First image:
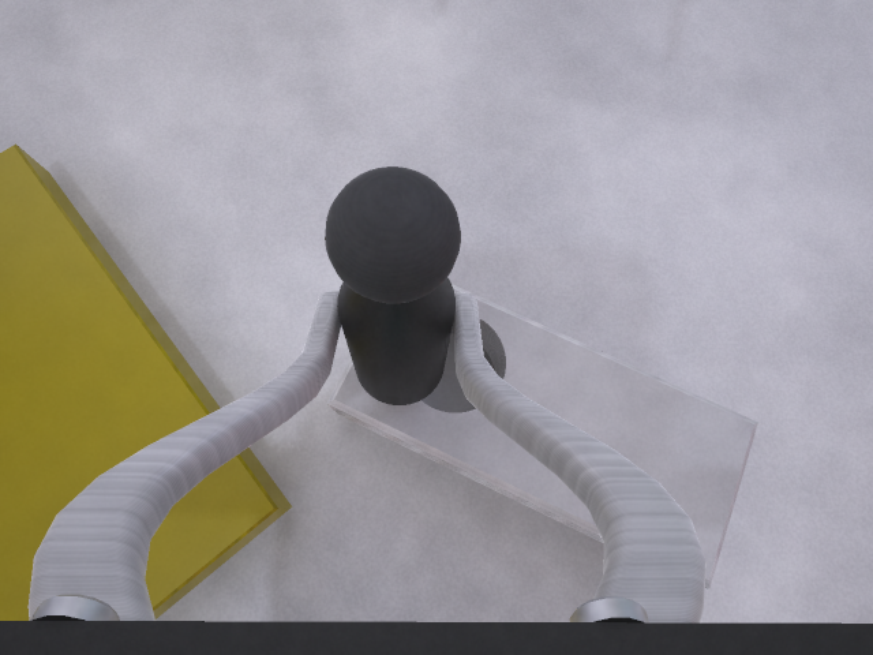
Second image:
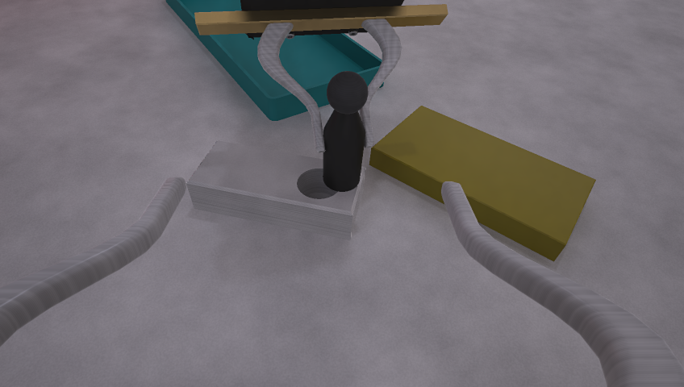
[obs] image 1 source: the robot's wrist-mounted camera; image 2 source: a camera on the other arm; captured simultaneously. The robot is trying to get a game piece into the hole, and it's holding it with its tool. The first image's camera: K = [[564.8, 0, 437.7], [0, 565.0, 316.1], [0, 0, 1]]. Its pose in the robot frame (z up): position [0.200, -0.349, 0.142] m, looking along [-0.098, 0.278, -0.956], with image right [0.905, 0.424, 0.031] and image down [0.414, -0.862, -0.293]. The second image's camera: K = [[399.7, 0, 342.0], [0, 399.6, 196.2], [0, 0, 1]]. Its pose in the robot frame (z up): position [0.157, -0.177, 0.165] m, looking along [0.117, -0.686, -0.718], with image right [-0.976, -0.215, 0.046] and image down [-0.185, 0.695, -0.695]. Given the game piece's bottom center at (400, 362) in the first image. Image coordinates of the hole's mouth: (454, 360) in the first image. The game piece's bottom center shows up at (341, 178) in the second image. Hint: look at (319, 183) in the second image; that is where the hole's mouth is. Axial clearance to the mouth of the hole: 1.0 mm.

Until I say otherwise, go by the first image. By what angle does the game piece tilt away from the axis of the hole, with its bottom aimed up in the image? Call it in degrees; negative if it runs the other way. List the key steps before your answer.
Bottom at (400, 362)
50 mm back along its center line: (394, 251)
If it were straight, that would be at (387, 280)
The difference has a component of 30.3 px up in the image
At about 6.93 px/mm, that's 30.3 / 6.93 = 4.4 mm
Its top leans asin(4.4 / 50) = 5° that way, so its bottom points down in the image
So: -5

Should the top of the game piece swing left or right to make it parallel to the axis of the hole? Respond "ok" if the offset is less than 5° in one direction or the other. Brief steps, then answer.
Bottom at (400, 362)
50 mm back along its center line: (394, 251)
If it were straight, that would be at (387, 280)
The difference has a component of 6.1 px right
At about 7.46 px/mm, that's 6.1 / 7.46 = 0.8 mm
Its top leans asin(0.8 / 50) = 1° that way, so its bottom points left
So: ok
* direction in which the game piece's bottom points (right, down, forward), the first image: [-0.05, 0.38, 0.93]
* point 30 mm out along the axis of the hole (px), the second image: (319, 136)
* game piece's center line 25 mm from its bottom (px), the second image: (343, 143)
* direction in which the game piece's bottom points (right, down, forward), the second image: [-0.05, 0.63, 0.78]
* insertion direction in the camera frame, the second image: [-0.05, 0.69, 0.72]
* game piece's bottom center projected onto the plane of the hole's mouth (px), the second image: (341, 179)
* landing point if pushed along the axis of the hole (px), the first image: (400, 363)
